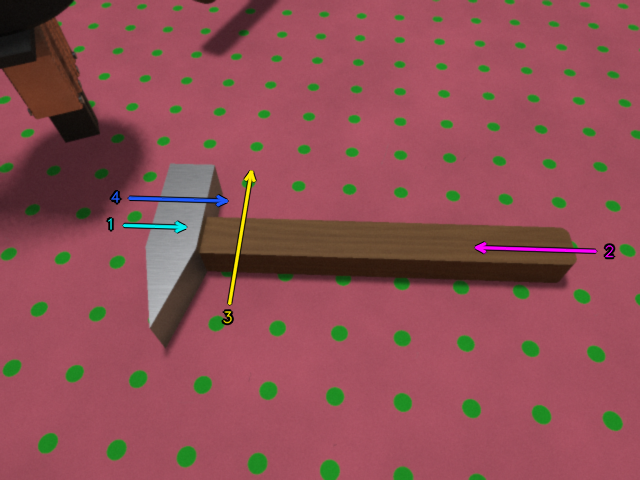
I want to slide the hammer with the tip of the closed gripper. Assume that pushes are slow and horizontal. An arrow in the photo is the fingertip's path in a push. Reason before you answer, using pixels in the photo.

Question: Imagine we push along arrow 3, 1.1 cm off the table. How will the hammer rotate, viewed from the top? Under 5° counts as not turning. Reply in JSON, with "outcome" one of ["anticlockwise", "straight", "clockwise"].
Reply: Center of mass: [206, 236]
Path: [229, 303] to [251, 172]
Looking along the push, its line passes 1.9 cm right of the center of mass.
Pushing on the right turns it counterclockwise.
Answer: {"outcome": "anticlockwise"}
